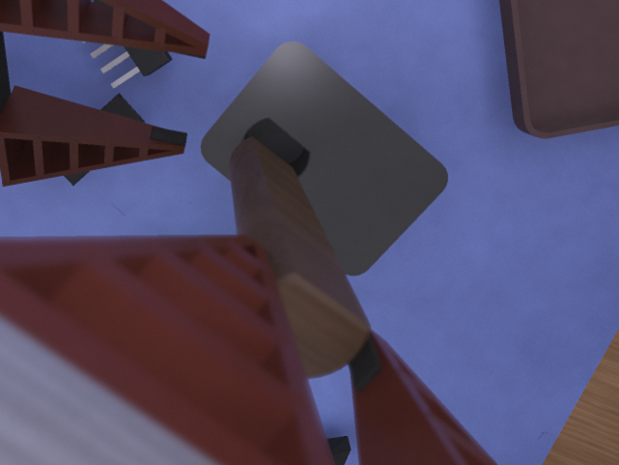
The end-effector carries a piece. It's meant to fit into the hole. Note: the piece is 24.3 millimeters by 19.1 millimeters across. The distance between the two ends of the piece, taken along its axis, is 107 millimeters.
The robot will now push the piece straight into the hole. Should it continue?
Not yet. Tilt the piece's rear end 7.6° to the left and 4.5° toward the top of the picture, pivoting on its leading end. Move the piece 5.3 mm to the right and 2.2 mm toward the top of the picture. Then slide it straight in.
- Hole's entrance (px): (275, 152)
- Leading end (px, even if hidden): (260, 165)

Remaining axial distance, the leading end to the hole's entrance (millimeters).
Hard to tell when looking along the axis: roughly 7 to 30 mm. A look from the side would settle it.
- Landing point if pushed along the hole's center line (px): (262, 157)
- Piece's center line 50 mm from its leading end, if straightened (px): (253, 203)
